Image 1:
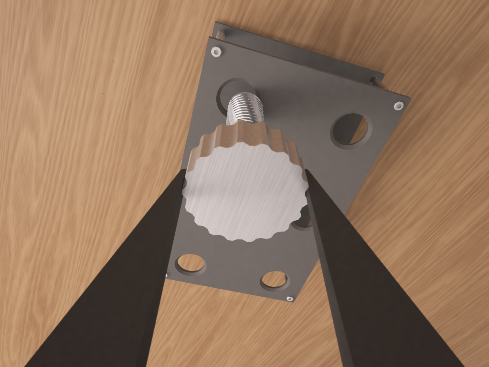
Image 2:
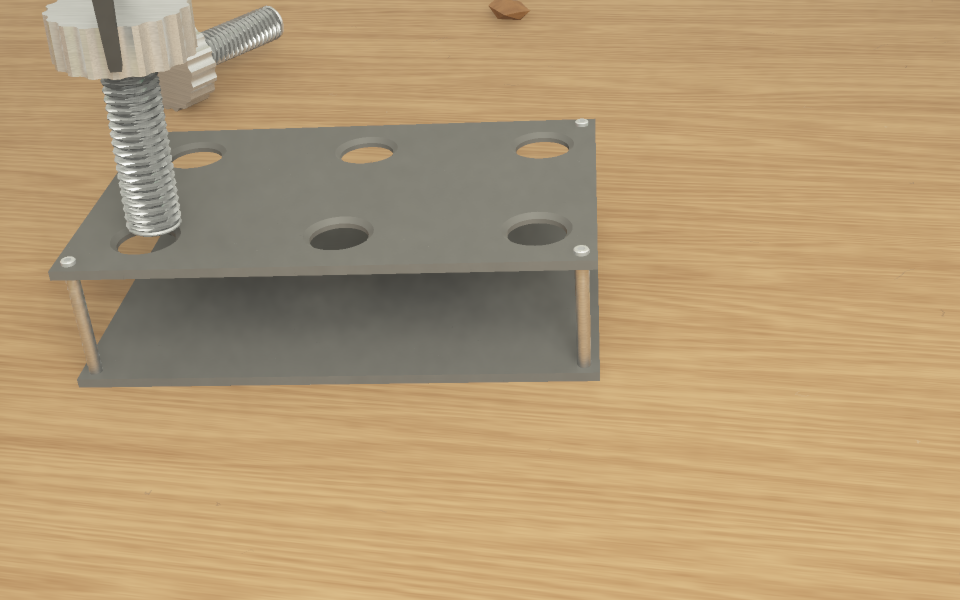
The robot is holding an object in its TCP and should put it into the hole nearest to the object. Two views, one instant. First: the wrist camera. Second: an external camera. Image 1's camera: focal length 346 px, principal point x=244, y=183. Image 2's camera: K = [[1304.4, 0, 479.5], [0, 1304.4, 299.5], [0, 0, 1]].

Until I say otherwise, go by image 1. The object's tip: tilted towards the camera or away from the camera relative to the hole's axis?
towards
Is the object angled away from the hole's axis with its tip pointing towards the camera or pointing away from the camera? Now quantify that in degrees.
towards, 2 degrees
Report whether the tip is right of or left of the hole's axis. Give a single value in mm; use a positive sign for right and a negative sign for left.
3.9
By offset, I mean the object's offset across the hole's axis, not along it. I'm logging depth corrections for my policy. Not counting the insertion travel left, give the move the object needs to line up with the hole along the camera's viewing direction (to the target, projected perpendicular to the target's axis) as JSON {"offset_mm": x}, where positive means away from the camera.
{"offset_mm": -3.6}
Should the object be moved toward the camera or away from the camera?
toward the camera
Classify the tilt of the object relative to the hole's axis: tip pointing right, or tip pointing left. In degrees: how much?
0 degrees
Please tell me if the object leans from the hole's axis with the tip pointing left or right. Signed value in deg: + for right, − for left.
0
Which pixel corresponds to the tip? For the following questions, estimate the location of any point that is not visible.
x=245, y=107
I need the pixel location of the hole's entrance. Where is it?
x=238, y=99
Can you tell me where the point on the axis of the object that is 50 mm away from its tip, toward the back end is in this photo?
x=245, y=153
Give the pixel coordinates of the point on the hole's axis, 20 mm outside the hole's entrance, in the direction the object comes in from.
x=237, y=113
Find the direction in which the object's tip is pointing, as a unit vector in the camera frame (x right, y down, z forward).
[0.00, -0.59, 0.80]
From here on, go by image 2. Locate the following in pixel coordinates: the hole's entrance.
x=145, y=237
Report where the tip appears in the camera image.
x=154, y=225
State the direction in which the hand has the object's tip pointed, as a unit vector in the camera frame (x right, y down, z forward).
[0.02, 0.86, 0.51]
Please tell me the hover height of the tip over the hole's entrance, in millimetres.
2.4 mm
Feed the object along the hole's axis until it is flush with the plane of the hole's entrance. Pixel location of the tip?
x=156, y=231
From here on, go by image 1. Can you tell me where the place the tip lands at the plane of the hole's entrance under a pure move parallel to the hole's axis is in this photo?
x=245, y=106
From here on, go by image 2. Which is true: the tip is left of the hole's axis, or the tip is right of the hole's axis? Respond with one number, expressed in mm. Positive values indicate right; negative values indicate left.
4.1
